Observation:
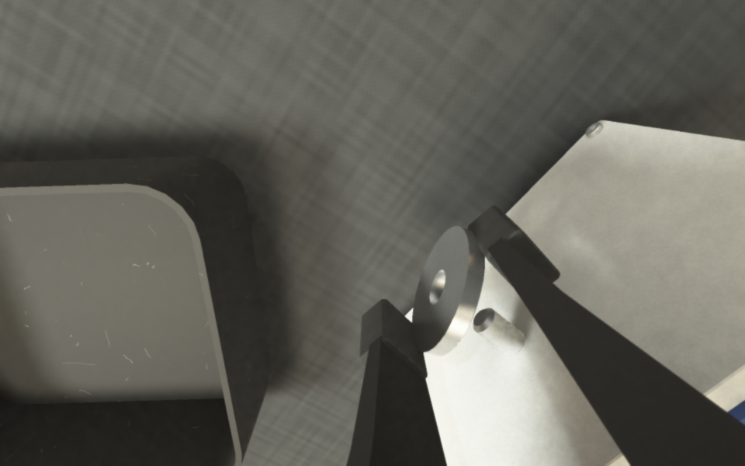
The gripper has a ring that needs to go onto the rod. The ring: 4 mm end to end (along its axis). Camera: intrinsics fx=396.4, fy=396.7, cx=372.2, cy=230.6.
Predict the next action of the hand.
Swing the ring's tail end 19° toward the top of the picture and 4° nearer to the camera, pivoting on its leading end. Shift the ring 1 mm toward the bottom of the picture. Then slide it straight on.
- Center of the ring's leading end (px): (452, 291)
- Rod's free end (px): (480, 317)
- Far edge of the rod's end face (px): (476, 314)
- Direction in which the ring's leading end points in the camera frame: [0.94, 0.31, 0.15]
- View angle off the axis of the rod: 58°
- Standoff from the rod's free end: 12 mm
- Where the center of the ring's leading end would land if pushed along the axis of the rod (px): (482, 315)
